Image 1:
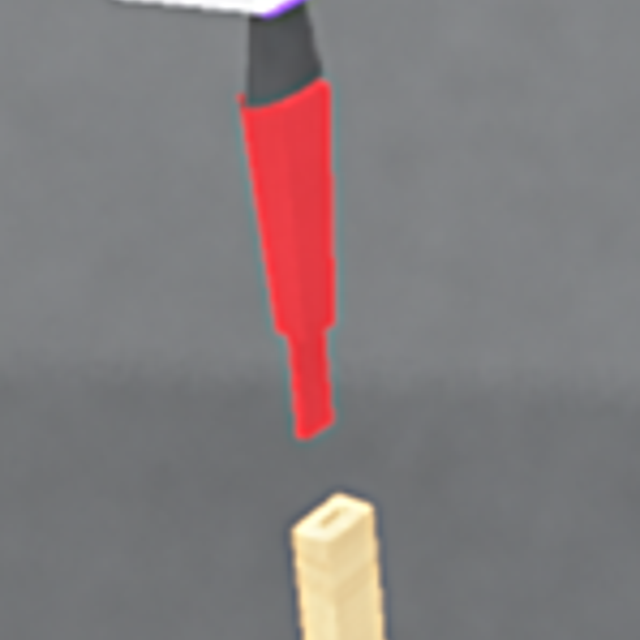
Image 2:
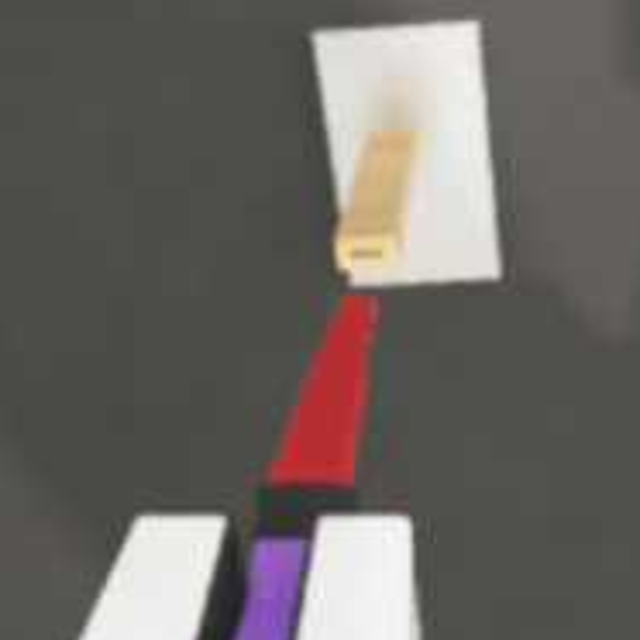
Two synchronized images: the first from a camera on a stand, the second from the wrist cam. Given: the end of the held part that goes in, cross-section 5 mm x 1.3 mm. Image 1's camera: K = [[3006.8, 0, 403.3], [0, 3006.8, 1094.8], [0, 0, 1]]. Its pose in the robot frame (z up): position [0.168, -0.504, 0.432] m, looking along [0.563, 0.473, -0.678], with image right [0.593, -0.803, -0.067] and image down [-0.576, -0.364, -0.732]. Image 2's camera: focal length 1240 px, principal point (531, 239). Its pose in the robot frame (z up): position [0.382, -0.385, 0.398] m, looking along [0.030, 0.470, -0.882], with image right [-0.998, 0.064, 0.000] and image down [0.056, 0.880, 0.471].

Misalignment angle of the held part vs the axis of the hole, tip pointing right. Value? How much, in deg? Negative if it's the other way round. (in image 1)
0
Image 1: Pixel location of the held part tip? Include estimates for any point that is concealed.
(315, 429)
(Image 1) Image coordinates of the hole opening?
(332, 516)
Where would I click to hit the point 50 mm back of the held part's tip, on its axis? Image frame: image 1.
(278, 26)
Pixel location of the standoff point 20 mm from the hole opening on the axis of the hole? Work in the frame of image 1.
(318, 371)
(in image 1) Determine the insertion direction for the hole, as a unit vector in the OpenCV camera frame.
[0.07, 0.73, 0.68]
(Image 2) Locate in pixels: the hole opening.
(366, 253)
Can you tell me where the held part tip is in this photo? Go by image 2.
(358, 301)
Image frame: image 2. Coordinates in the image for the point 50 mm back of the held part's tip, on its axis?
(297, 538)
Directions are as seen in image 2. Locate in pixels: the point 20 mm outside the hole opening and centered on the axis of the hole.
(349, 323)
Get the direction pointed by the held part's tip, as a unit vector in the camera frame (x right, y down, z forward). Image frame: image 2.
[0.01, -0.47, 0.88]
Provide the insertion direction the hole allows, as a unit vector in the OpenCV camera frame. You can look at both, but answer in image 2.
[0.00, -0.47, 0.88]
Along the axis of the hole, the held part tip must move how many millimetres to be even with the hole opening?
11.7 mm
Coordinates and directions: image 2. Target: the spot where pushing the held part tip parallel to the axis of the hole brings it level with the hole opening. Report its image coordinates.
(367, 261)
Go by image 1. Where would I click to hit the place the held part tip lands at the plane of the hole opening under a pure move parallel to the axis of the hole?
(323, 513)
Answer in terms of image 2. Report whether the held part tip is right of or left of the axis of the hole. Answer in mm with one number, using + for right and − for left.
0.5
